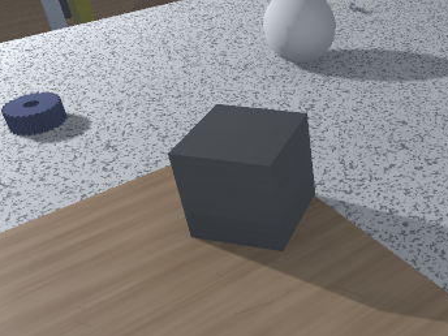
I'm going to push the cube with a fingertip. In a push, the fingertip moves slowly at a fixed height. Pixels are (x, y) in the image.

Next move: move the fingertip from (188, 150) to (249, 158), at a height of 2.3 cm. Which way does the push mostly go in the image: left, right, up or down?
right

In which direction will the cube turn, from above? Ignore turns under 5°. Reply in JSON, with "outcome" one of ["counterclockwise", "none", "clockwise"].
{"outcome": "clockwise"}
